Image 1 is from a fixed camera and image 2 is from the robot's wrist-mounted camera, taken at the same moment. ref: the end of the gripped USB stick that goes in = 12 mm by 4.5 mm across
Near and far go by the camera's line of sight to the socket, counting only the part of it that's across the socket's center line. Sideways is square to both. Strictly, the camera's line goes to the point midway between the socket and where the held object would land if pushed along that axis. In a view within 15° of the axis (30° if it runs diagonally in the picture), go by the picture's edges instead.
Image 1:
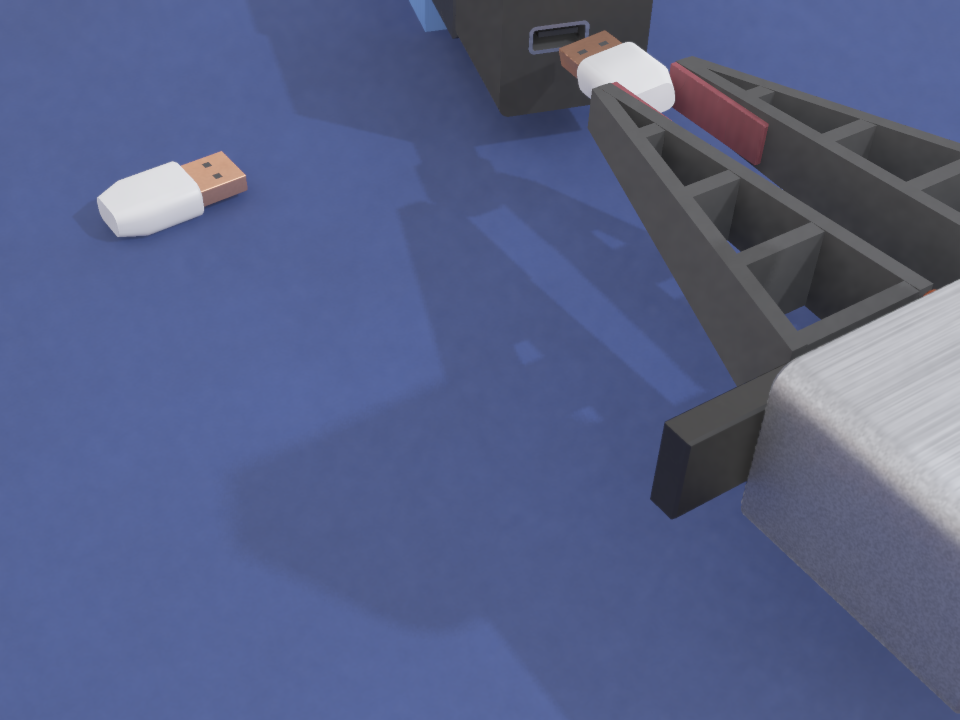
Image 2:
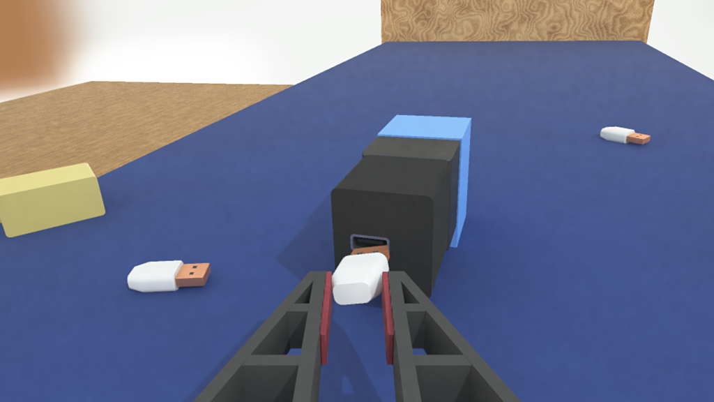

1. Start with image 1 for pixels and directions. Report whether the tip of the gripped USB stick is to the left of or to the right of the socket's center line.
right
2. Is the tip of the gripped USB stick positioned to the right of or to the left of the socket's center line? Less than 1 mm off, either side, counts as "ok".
right
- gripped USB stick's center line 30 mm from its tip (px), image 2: (353,290)
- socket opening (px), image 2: (369,244)
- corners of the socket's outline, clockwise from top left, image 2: (352,236), (386,240), (387,253), (353,249)
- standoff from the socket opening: 7.8 mm
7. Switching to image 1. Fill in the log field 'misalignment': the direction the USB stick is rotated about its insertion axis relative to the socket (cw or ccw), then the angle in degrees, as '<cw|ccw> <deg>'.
ccw 10.9
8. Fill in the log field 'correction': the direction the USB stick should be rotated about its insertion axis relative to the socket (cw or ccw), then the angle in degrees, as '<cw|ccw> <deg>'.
cw 10.9
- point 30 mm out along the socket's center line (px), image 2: (342,289)
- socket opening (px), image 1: (559,37)
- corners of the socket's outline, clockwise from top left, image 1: (533,30), (585,23), (584,44), (532,51)
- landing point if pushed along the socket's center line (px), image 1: (571,30)
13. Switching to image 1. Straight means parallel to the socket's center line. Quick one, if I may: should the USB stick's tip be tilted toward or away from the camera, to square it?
Toward
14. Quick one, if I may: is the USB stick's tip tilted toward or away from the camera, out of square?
Away
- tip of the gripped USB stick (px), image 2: (371,252)
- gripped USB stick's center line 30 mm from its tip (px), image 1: (646,98)
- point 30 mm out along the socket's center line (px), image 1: (604,106)
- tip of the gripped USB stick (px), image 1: (583,47)
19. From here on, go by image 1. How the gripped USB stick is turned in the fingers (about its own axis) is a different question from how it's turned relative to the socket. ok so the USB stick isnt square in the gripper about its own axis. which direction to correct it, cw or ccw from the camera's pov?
cw
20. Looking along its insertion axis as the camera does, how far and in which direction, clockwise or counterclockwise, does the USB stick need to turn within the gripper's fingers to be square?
It needs to turn 10.9° clockwise in the fingers.
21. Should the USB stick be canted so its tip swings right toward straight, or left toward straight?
Right
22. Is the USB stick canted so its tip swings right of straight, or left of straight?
Left
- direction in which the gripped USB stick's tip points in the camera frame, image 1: [-0.39, -0.53, 0.75]
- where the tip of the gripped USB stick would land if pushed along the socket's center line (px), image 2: (377,242)
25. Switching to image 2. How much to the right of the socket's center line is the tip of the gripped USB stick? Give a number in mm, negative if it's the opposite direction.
+2.1
